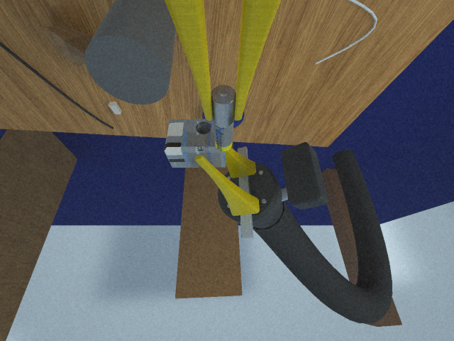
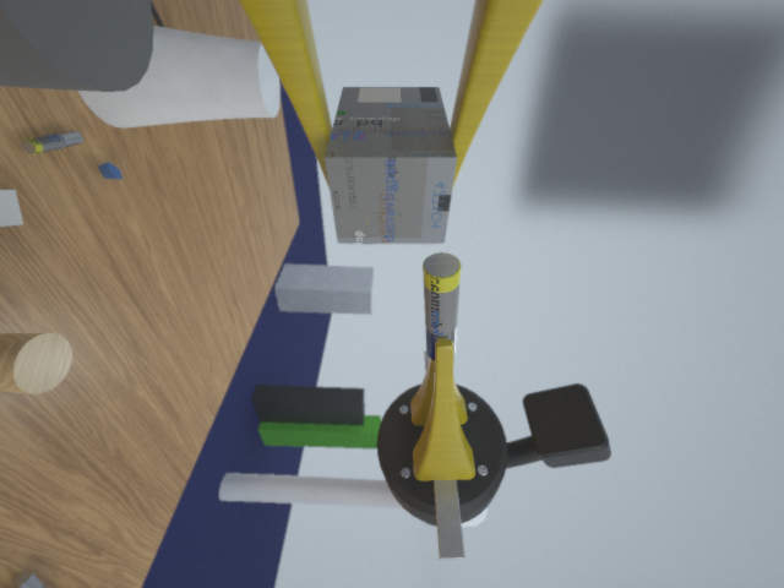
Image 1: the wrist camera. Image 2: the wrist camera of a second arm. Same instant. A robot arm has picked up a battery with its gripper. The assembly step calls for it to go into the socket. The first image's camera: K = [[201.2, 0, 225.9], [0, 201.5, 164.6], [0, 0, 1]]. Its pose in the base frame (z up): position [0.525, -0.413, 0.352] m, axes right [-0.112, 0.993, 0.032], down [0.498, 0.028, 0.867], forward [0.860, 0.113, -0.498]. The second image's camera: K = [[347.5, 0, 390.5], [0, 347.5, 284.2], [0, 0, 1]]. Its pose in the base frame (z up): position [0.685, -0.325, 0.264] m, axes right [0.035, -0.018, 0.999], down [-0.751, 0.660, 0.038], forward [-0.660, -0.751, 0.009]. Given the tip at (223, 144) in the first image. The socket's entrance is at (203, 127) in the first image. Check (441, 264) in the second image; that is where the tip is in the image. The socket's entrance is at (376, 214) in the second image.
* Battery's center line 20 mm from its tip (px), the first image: (223, 126)
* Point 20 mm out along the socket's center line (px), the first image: (200, 106)
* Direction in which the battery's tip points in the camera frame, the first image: [-0.01, 0.38, 0.92]
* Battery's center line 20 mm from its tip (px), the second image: (441, 309)
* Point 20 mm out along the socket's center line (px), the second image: (378, 264)
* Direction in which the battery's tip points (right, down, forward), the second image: [-0.10, -0.68, -0.73]
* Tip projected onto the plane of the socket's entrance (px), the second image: (444, 246)
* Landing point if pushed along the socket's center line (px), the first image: (223, 149)
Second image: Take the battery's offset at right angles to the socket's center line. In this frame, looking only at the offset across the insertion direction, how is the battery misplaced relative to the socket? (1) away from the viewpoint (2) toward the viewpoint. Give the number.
2
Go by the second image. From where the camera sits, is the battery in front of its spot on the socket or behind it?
in front
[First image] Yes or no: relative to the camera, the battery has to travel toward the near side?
No
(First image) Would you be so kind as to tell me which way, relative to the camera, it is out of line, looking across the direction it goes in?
Toward the camera
